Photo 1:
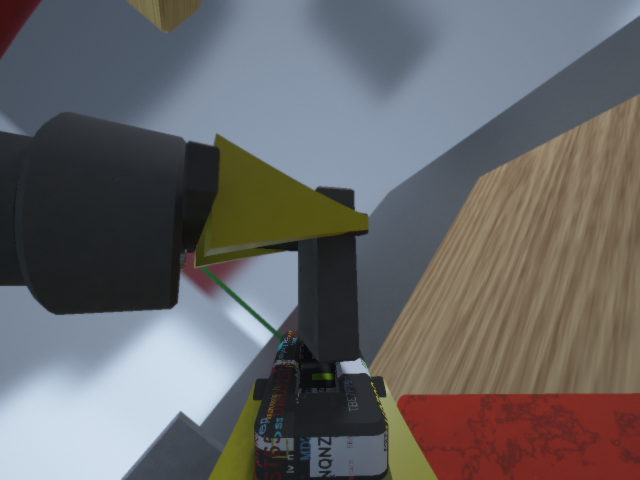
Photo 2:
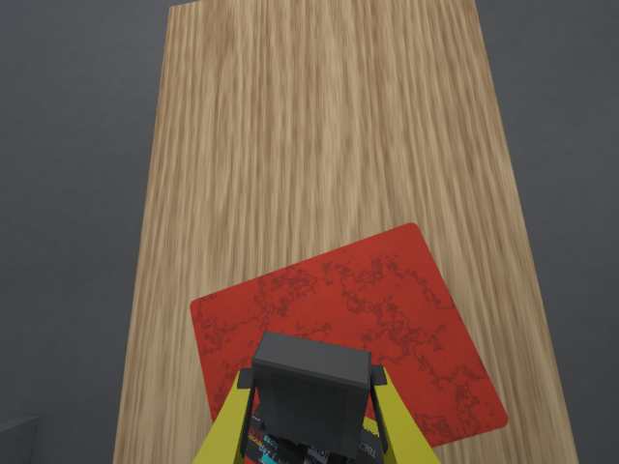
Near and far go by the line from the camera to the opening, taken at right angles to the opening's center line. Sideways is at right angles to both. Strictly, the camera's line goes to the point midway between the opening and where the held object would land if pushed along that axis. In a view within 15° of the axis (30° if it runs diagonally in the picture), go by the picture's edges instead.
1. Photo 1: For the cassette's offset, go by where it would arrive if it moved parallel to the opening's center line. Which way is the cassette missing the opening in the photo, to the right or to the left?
It's missing it to the right.
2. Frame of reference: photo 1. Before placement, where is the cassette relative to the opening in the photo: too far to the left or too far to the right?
It's too far to the right.
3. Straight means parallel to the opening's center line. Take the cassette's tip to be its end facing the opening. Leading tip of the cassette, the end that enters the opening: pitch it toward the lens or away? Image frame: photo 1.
Away
